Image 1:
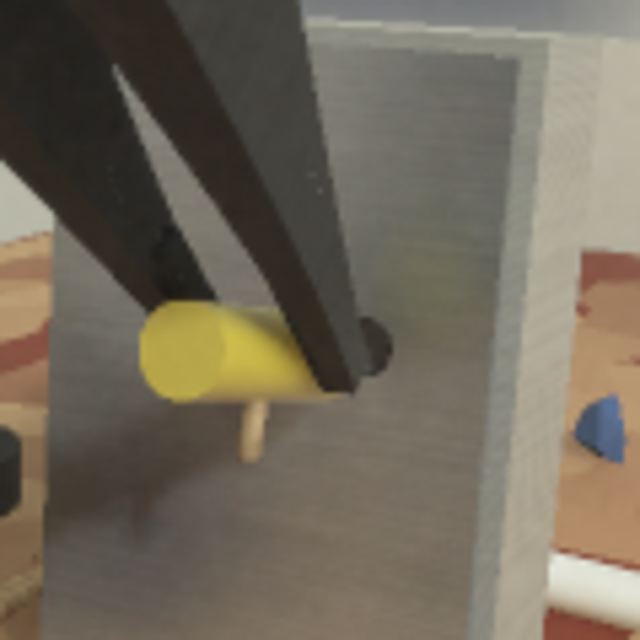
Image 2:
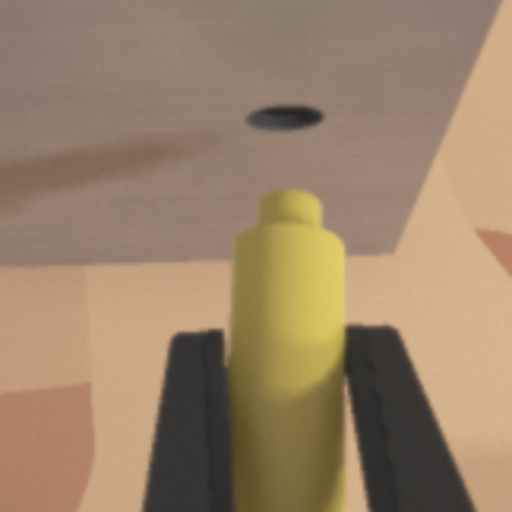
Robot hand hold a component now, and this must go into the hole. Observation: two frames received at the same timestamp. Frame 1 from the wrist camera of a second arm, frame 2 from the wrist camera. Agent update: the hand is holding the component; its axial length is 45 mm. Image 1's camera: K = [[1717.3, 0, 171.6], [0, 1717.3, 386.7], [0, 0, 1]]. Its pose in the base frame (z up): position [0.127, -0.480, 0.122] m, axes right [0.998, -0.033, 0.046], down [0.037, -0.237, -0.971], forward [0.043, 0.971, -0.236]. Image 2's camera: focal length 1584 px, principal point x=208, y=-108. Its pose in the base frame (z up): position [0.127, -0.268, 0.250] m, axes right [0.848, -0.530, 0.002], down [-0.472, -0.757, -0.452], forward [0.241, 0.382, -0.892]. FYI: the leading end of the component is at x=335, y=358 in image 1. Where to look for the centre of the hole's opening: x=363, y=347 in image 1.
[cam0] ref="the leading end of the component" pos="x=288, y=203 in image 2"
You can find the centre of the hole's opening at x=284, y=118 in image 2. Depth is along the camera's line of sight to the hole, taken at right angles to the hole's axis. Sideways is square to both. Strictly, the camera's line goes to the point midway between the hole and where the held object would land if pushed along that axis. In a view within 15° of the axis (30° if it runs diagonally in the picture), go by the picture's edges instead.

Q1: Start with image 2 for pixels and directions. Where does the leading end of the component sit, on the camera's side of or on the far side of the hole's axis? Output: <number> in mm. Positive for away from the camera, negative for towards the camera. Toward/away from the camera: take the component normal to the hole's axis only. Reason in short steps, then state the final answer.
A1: Image 2: tip at x=288, y=203, hole at x=284, y=118
Image 1: tip at x=335, y=358, hole at x=363, y=347
Let g be the gap along the axis, d the offset away from image 2's camera, and s the offset to the right in image 2
s ≈ -0.1 mm
In image 2 it looks 10.0 mm out along the axis: 0.95 g + 0.32 d = 10.0
In image 1 it looks -0.2 mm across the axis (down is positive): 0.89 d + 0.45 s = -0.2
Solving: g = 10.6 mm, d = -0.2 mm
So: -0.2
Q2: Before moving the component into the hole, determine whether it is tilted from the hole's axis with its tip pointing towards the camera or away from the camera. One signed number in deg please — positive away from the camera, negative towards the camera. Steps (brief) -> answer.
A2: If it were straight, the component would be seen about 74° from end-on
It's seen about 64° from end-on
Its back end leans 74 - 64 = 10° towards the camera, so its tip points away from the camera
So: +10
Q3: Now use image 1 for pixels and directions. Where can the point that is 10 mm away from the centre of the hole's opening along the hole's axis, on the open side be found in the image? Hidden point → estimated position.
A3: x=338, y=358
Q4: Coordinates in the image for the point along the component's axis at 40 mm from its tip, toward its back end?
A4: x=201, y=351
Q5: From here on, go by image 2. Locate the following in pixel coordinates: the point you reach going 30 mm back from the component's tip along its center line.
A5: x=285, y=460
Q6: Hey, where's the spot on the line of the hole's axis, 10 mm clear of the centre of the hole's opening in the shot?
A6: x=289, y=199
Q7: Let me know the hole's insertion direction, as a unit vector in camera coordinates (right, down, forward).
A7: [-0.03, -0.89, 0.45]
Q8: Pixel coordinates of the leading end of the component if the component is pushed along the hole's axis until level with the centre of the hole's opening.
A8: x=283, y=118
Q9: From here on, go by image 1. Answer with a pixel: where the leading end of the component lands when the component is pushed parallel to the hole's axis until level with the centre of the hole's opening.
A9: x=362, y=346
